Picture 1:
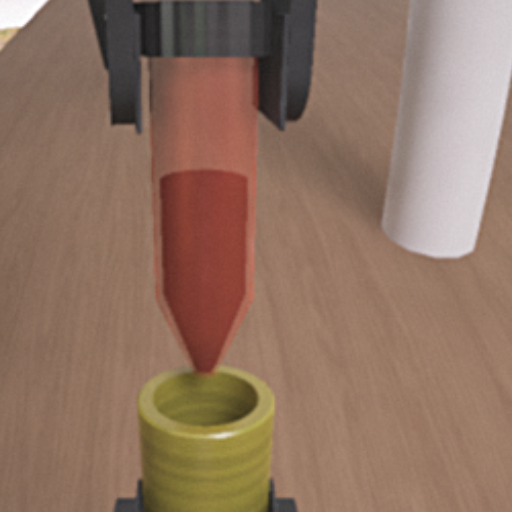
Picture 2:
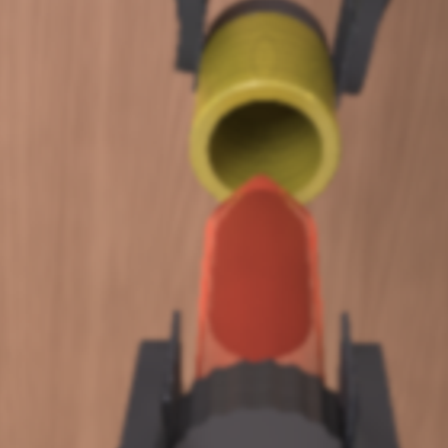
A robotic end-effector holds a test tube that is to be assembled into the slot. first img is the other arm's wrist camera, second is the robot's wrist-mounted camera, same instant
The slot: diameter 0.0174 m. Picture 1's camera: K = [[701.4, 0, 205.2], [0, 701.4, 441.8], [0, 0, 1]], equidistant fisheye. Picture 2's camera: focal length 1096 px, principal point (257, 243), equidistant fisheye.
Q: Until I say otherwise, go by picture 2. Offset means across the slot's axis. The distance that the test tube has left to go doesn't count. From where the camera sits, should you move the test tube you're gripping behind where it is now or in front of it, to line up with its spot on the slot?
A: In front

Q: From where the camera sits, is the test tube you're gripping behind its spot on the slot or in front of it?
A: Behind

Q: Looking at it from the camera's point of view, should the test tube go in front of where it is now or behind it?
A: front
